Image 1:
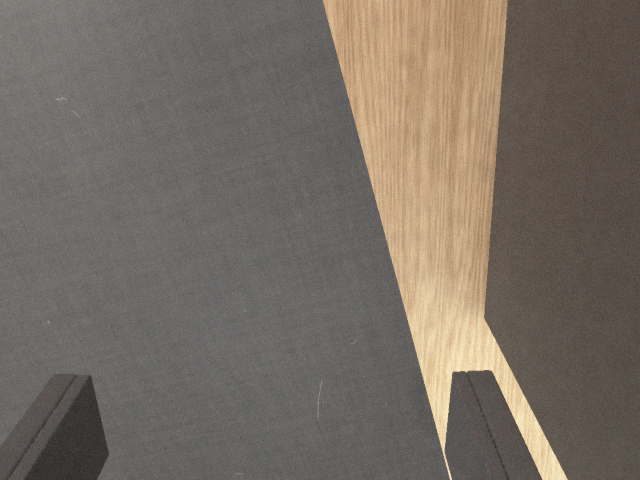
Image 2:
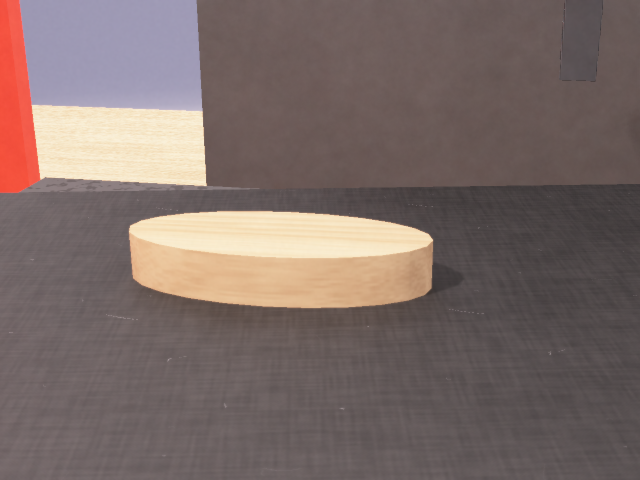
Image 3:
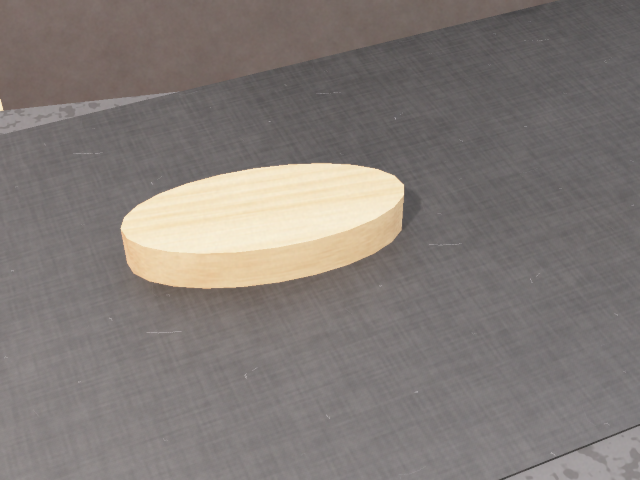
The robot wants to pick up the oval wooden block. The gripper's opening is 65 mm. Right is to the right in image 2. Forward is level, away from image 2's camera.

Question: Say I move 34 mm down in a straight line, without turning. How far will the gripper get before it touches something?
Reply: All the way
